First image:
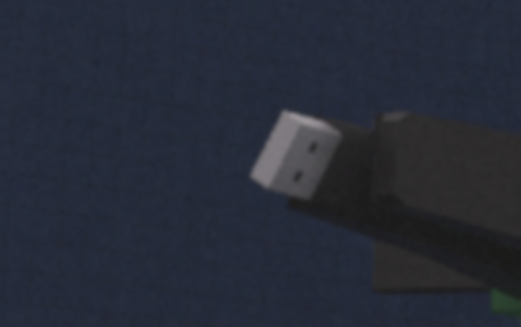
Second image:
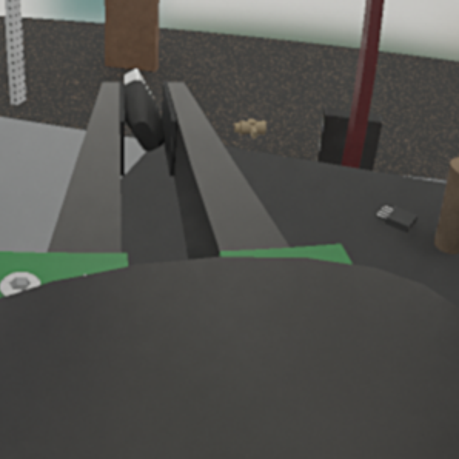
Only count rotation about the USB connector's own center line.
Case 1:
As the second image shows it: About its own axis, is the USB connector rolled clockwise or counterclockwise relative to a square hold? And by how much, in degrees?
30° counterclockwise

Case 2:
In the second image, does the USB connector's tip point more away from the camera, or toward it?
Away
